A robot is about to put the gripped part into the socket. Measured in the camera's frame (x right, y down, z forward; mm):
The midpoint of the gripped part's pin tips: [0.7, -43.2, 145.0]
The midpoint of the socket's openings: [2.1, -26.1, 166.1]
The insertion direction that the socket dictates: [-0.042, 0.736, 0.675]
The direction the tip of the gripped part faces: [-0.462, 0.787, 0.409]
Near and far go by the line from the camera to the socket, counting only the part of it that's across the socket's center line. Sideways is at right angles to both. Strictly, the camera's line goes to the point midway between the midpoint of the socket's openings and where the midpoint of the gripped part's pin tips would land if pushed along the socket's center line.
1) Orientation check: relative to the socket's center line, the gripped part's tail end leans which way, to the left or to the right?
Right
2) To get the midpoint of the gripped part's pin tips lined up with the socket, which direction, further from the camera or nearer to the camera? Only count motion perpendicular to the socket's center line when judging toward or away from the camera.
Further
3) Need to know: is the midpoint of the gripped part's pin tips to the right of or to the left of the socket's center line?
Left
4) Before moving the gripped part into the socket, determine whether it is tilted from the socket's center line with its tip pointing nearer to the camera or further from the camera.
Nearer
